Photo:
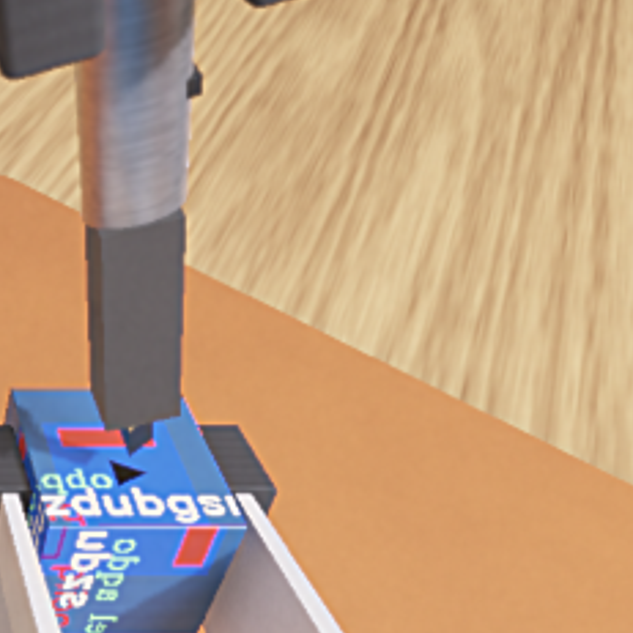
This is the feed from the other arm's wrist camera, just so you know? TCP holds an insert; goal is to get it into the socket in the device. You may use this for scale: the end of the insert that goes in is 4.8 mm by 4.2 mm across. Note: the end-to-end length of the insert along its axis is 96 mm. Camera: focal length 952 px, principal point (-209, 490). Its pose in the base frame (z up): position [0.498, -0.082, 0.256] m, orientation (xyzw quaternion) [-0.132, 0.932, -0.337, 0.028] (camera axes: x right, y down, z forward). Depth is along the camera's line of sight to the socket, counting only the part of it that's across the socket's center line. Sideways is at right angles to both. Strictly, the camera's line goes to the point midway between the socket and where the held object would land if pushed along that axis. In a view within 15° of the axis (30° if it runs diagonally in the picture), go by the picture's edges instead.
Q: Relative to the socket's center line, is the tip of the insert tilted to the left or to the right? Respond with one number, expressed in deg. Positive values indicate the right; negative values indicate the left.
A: 11

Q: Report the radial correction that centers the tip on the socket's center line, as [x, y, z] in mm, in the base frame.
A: [0.0, 0.1, 0.0]

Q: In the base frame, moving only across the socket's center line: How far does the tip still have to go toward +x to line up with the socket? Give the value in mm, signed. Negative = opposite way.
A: 0.0

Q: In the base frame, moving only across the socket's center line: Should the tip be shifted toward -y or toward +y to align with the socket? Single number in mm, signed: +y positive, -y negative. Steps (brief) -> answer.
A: Move to the right ≈ 0.0 mm, along [-0.98, 0.17, 0.09]
Move away from the viewer ≈ -0.1 mm, along [-0.18, -0.98, -0.10]
y: 0.0 × 0.17 + -0.1 × -0.98 = 0.1 mm
Answer: 0.1

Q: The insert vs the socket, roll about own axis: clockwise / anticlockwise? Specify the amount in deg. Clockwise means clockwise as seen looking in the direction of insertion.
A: Hard to tell from this view: somewhere between 26 degrees clockwise and 6 degrees anticlockwise. I'd look again from closer, or from another side.

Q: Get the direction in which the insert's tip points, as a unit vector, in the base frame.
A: [-0.29, -0.09, -0.95]

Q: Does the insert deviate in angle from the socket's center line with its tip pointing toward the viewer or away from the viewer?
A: Away

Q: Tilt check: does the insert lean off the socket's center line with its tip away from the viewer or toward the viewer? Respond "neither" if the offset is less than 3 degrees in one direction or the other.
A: Away

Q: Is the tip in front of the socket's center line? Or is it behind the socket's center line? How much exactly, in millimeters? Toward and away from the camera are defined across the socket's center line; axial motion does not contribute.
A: Behind, 0.1 mm

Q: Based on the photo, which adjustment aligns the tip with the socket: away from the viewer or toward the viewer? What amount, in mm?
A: Toward, 0.1 mm

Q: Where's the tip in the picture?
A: (133, 444)

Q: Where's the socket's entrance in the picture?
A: (124, 472)

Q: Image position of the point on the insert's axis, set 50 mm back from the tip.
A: (133, 152)

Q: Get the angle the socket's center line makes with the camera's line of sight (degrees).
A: 51 degrees

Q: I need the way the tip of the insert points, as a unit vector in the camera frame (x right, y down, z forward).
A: [0.27, 0.60, 0.75]

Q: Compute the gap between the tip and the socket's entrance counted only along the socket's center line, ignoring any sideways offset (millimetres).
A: 5.7 mm

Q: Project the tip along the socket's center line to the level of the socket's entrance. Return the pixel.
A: (124, 472)
